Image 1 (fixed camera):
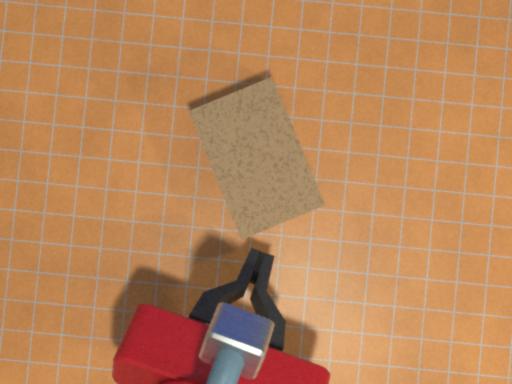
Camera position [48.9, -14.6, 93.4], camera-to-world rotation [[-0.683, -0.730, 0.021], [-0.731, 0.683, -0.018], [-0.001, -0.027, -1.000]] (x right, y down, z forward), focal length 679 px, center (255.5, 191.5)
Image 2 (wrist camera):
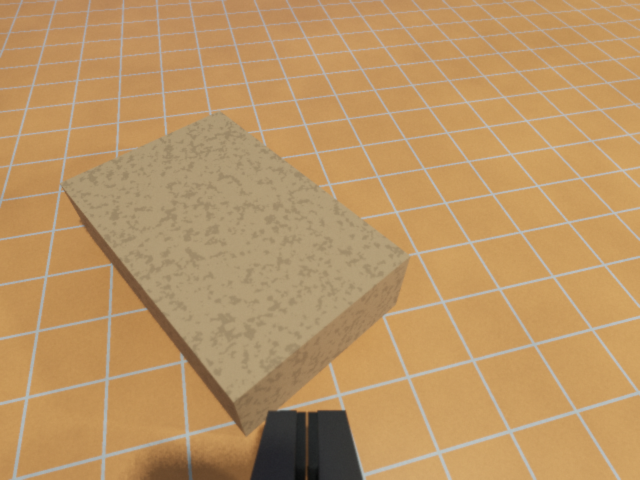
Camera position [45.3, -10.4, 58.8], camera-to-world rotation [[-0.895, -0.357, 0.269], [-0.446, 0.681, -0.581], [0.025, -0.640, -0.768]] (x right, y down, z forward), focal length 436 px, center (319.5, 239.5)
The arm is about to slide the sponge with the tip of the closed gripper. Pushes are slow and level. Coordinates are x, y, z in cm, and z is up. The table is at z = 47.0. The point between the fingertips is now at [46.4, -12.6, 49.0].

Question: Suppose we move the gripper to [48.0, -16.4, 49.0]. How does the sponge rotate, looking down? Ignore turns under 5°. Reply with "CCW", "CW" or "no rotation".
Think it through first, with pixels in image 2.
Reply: The push goes from [306, 445] to [321, 284].
In image 2, it goes mostly up.
The center of mass is at [230, 245]. Projected to the push's height, it's at [227, 228].
The push's line passes right of the center of mass.
Pushing up, right of the center of mass, turns it counterclockwise.
Answer: CCW
